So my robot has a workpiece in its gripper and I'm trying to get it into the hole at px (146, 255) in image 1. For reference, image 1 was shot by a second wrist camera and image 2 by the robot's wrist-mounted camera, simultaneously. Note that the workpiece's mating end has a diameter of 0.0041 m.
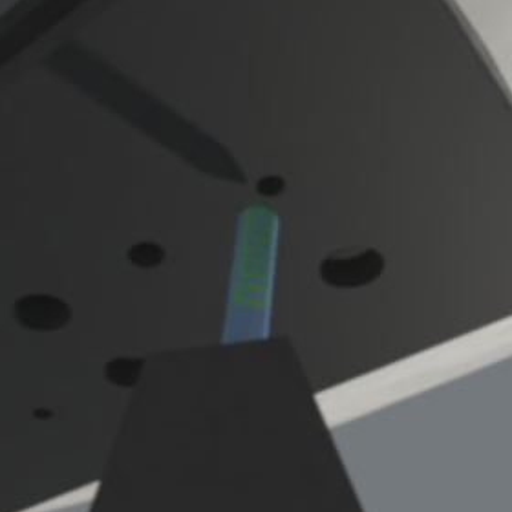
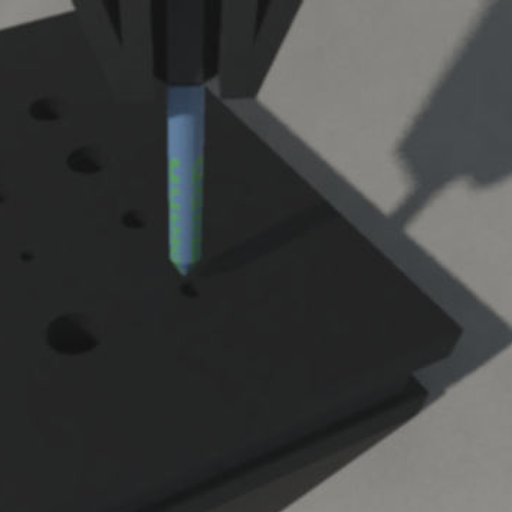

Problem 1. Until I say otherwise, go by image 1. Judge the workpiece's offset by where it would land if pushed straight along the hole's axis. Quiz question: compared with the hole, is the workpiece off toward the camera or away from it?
Toward it
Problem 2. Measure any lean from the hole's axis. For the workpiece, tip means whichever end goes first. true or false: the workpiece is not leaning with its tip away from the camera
true
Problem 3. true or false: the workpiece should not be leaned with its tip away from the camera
false
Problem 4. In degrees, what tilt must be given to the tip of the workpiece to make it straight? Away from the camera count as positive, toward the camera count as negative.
+1.9°
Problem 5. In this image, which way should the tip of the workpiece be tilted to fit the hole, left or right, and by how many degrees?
Left, 10.5 degrees
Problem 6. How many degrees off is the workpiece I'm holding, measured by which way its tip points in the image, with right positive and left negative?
10.5°
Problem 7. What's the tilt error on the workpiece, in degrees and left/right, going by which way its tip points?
10.5° right
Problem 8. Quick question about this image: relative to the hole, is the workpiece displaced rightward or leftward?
It's displaced rightward.
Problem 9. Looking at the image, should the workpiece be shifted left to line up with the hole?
Yes
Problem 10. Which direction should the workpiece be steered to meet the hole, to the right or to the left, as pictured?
It should be steered to the left.
